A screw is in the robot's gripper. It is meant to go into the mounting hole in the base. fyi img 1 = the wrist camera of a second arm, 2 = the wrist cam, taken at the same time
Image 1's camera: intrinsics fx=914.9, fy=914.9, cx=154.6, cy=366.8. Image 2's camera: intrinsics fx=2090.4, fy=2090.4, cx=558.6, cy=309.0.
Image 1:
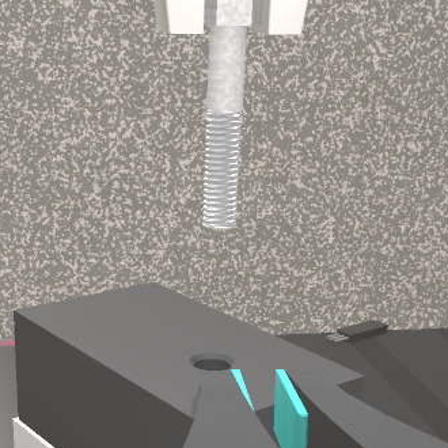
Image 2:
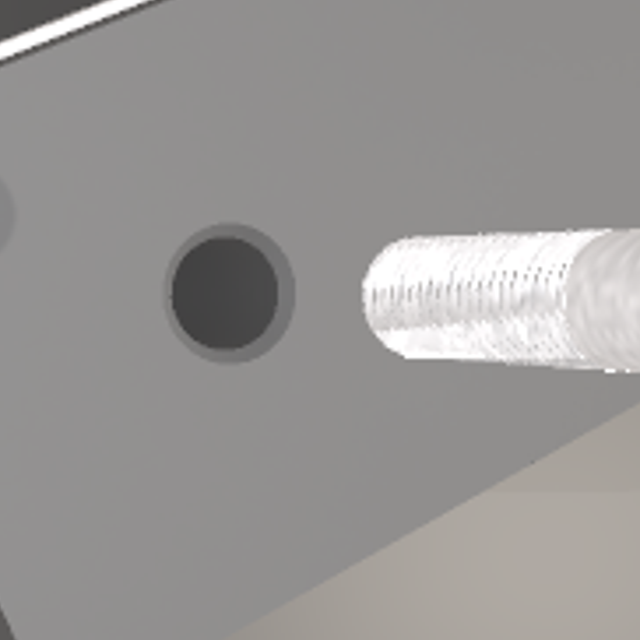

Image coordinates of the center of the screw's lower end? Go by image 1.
(219, 225)

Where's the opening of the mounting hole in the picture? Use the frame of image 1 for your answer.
(212, 361)

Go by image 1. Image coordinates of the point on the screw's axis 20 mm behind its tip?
(223, 135)

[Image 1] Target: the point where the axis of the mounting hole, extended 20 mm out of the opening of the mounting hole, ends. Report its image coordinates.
(216, 282)

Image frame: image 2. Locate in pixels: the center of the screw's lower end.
(414, 296)

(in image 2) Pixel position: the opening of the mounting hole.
(230, 293)

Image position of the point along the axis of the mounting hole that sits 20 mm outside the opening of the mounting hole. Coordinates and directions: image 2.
(334, 295)

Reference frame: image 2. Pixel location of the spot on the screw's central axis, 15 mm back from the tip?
(528, 298)

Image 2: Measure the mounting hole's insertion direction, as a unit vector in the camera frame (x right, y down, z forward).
[-0.51, -0.01, 0.86]

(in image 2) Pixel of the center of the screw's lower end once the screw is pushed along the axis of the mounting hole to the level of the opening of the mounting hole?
(225, 293)

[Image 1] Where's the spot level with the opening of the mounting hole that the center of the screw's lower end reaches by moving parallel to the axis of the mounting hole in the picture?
(212, 362)

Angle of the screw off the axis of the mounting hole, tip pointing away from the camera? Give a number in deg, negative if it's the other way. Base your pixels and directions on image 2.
0

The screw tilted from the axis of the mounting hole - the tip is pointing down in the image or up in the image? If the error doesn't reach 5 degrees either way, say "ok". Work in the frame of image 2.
ok

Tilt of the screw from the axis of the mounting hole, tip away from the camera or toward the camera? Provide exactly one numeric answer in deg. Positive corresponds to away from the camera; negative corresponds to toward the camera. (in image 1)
0
